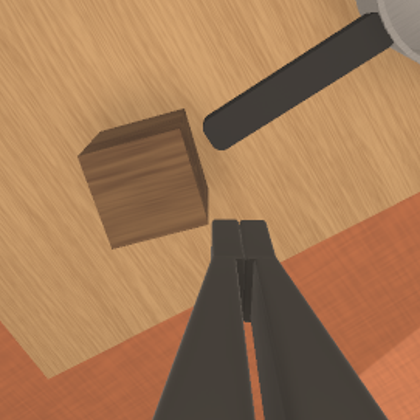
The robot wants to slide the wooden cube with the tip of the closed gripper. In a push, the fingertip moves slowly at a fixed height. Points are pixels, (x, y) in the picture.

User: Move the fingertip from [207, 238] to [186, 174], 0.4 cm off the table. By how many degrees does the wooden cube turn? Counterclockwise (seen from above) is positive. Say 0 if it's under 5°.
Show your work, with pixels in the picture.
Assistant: In the picture, it goes mostly up.
The center of mass is at [150, 174]. Projected to the push's height, it's at [154, 162].
The push's line passes right of the center of mass.
Pushing up, right of the center of mass, turns it counterclockwise.
Answer: 18
